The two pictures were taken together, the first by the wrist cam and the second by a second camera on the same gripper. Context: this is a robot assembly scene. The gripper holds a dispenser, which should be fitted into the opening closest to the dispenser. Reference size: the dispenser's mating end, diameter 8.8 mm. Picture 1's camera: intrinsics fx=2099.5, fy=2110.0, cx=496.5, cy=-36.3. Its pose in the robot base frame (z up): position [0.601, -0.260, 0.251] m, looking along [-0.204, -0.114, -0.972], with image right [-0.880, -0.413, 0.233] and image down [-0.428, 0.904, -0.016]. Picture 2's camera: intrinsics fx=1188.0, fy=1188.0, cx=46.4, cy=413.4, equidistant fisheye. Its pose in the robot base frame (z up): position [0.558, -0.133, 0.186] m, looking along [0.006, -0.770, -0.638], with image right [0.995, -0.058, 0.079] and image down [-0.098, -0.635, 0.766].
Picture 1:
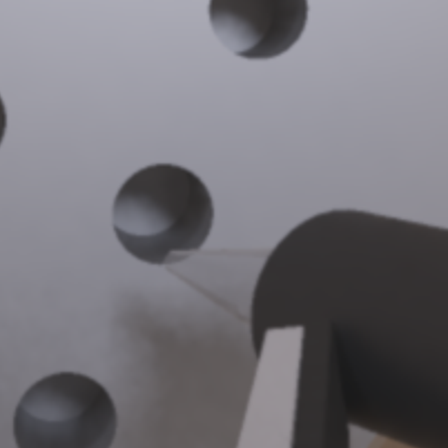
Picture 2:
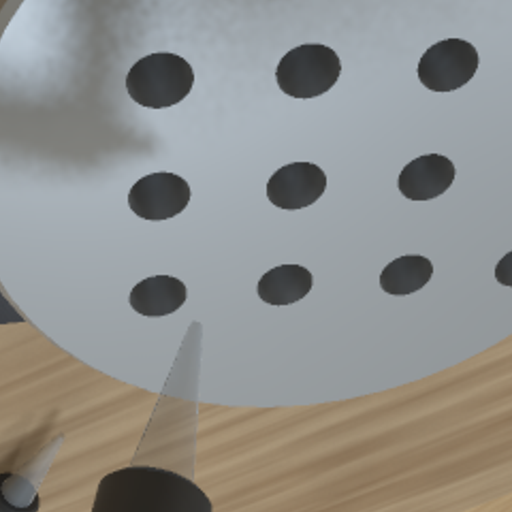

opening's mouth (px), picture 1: (163, 214)
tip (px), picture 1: (173, 261)
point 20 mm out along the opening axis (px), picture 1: (181, 237)
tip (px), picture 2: (196, 325)
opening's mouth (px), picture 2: (159, 196)
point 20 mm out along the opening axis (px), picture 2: (180, 289)
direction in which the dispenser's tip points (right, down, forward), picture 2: [0.25, -0.83, 0.50]
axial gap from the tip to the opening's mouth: 28 mm
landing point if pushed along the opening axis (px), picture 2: (164, 188)
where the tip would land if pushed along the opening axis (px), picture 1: (148, 225)
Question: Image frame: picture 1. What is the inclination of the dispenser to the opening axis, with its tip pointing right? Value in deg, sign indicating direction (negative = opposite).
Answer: -21
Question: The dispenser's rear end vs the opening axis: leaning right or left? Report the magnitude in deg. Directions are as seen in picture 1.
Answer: right, 21°
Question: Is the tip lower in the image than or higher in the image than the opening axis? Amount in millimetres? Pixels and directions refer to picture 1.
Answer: lower, 1 mm
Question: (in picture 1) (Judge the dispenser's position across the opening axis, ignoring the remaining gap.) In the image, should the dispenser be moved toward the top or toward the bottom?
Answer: Top
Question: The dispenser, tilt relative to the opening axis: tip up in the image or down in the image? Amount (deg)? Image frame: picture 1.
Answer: up, 1°
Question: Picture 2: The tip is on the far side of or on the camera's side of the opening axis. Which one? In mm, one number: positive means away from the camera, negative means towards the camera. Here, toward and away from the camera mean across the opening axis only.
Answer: -1
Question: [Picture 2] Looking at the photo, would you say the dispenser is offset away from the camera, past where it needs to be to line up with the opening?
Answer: No
